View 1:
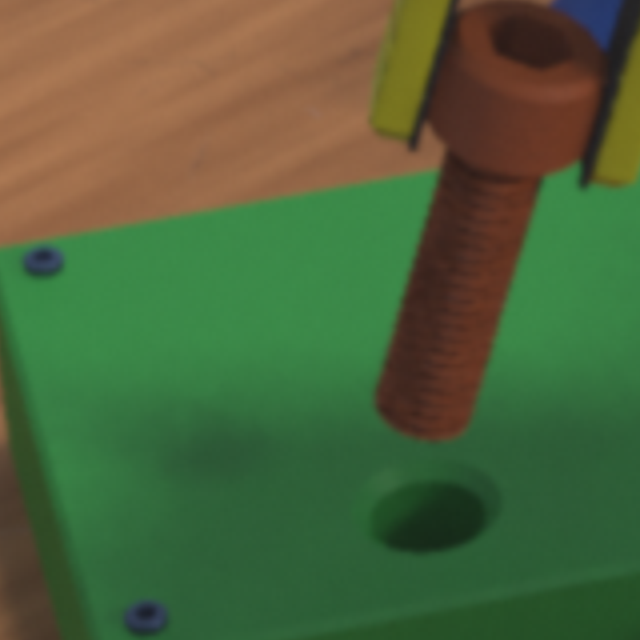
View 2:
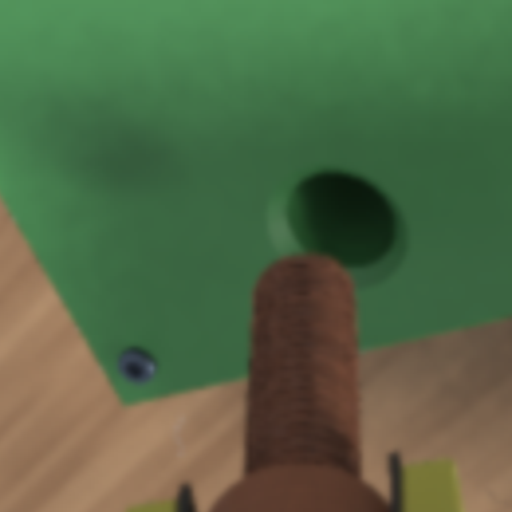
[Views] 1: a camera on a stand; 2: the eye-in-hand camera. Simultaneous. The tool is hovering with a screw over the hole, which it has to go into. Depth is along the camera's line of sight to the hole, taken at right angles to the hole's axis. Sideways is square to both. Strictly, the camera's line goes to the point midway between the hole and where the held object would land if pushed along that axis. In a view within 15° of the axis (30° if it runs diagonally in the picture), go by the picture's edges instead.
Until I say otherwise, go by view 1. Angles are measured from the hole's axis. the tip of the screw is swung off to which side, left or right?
left
